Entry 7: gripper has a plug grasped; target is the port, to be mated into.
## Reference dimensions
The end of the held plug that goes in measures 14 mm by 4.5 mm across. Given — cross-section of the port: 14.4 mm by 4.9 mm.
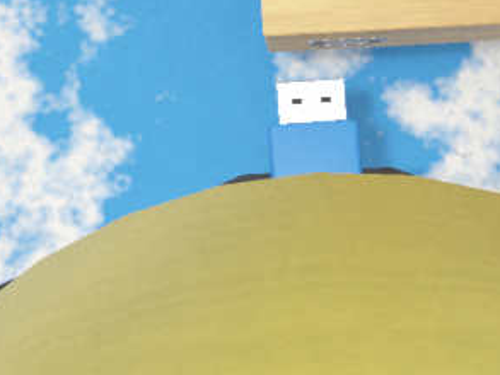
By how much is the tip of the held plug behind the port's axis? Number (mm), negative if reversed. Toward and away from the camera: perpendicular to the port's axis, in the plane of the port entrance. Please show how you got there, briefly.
Tip at (310, 81), port at (347, 42)
Gap along the axis ≈ 8.0 mm
Pushed straight in, it lands at (308, 45)
Its miss has a component of 0.4 px away from the viewer
Scale that way ≈ 0.85 px/mm
Offset = 0.4 / 0.85 = 0.5 mm
Answer: 0.5
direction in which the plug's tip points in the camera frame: [-0.07, -1.00, 0.07]
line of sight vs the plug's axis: 82°
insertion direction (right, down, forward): [-0.06, -1.00, 0.07]
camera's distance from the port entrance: 18.7 cm
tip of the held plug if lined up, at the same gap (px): (349, 79)
